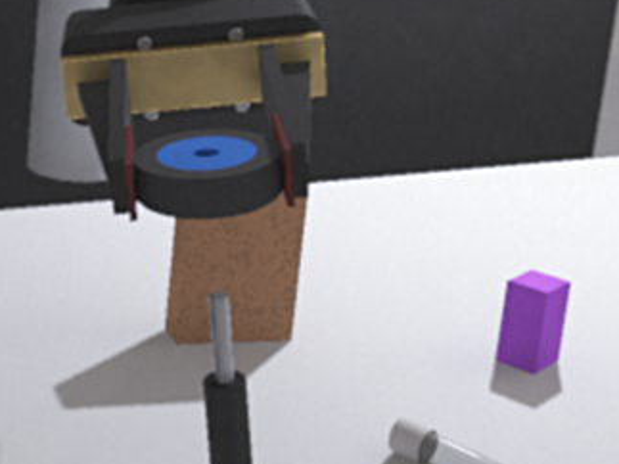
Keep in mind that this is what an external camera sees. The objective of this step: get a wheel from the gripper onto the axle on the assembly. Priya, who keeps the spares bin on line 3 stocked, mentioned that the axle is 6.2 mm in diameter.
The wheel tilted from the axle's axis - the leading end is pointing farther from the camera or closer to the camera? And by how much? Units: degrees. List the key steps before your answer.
If it were straight, the wheel would be seen about 69° from end-on
It's seen about 69° from end-on
Its tail end leans 69 - 69 = 0°
Final answer: 0 degrees
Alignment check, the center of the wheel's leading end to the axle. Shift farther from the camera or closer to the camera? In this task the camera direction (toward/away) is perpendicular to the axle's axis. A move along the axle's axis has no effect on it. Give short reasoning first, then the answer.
Leading end at (209, 193), axle at (217, 295)
Gap along the axis ≈ 36.3 mm
Pushed straight on, it lands at (217, 303)
Its miss has a component of 7.9 px closer to the camera
Scale that way ≈ 1.37 px/mm
Offset = 7.9 / 1.37 = 5.8 mm
Final answer: farther
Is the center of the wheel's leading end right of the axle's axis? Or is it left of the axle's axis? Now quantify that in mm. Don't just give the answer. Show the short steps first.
Leading end at (209, 193), axle at (217, 295)
Gap along the axis ≈ 36.3 mm
Pushed straight on, it lands at (217, 303)
Its miss has a component of 0.7 px left
Scale that way ≈ 3.23 px/mm
Offset = 0.7 / 3.23 = 0.2 mm
Final answer: left, 0.2 mm
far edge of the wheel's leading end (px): (207, 168)
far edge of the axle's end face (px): (217, 291)
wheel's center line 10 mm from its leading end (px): (207, 161)
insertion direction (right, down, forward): [0.09, 0.96, 0.28]
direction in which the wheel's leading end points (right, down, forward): [0.07, 0.96, 0.28]
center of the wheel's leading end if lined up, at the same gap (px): (209, 186)
